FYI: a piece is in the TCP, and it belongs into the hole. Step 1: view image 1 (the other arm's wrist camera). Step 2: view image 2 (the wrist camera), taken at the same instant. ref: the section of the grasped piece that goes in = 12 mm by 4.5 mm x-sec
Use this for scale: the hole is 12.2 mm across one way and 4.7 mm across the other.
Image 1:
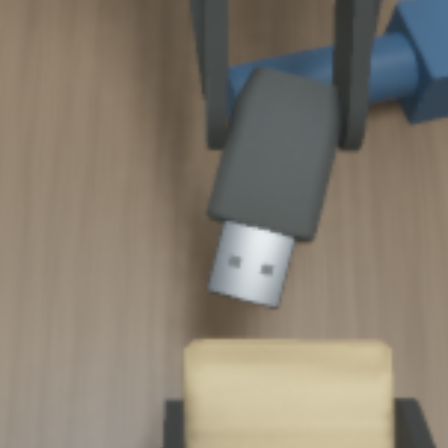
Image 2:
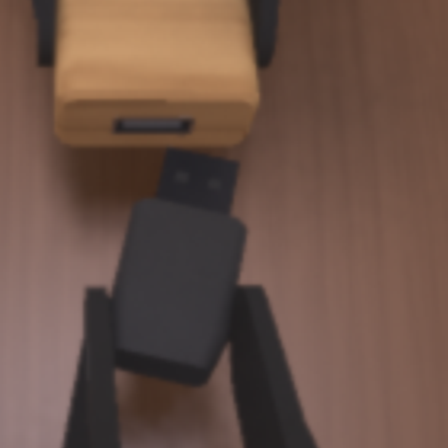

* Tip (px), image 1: [241, 300]
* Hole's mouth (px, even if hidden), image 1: [286, 350]
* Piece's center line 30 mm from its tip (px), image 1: [285, 126]
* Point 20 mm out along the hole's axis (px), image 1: [282, 234]
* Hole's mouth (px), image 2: [152, 126]
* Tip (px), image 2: [201, 161]
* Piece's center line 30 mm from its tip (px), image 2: [168, 320]
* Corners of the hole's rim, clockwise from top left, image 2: [116, 119], [191, 119], [187, 132], [115, 132]
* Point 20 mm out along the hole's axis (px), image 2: [158, 238]
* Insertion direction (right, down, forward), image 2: [-0.01, -0.94, 0.35]
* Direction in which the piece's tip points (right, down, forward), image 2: [0.24, -0.82, 0.52]
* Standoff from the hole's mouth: 7.7 mm
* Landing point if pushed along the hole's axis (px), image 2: [198, 118]
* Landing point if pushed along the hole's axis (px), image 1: [242, 347]
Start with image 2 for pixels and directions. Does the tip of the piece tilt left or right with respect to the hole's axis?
Right
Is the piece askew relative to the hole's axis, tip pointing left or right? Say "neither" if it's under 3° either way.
Right
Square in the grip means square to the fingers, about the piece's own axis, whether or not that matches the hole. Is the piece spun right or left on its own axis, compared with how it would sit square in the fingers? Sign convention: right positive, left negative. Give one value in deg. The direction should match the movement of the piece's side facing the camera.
1
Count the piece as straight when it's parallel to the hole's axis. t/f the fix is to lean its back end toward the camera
false
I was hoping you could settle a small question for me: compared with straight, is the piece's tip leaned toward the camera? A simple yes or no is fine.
No
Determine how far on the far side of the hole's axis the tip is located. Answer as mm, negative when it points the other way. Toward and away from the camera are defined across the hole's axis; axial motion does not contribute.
-1.6
